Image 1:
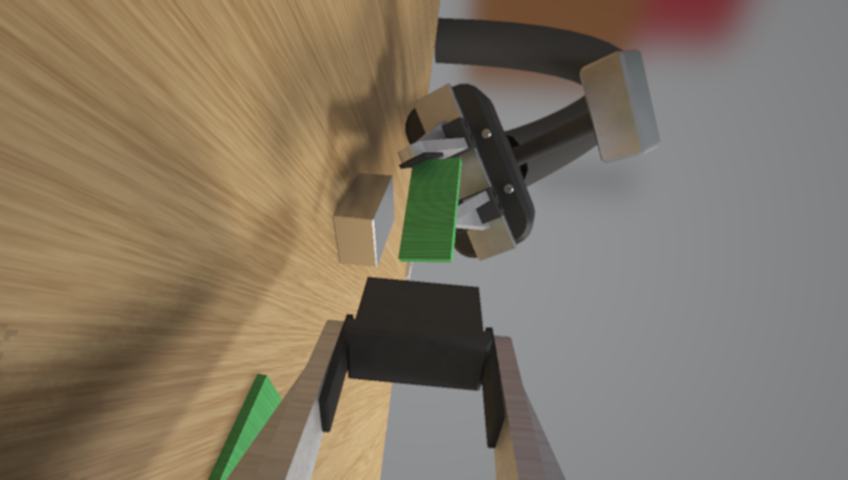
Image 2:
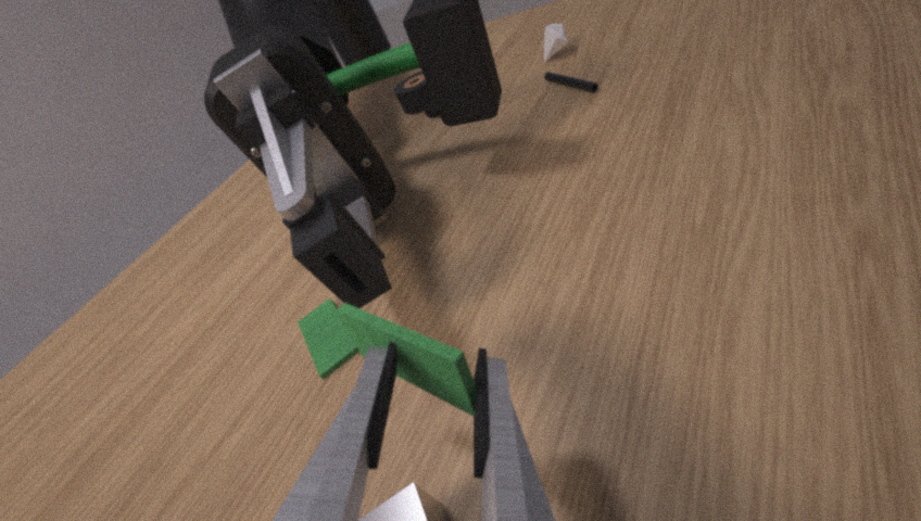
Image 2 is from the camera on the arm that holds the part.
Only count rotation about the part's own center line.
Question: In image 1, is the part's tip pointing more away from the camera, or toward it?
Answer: toward
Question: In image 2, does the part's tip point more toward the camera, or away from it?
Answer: away
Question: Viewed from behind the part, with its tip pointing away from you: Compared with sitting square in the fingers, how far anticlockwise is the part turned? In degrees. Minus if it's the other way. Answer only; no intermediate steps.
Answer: 32
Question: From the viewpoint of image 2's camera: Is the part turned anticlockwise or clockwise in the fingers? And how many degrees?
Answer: anticlockwise, 32°
